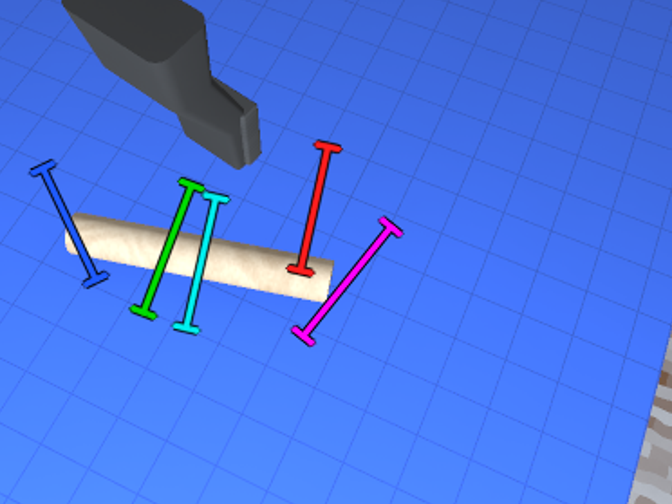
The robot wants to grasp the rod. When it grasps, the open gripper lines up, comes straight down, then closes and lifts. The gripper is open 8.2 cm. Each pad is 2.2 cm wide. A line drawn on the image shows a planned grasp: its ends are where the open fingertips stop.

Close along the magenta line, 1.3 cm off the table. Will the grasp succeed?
No
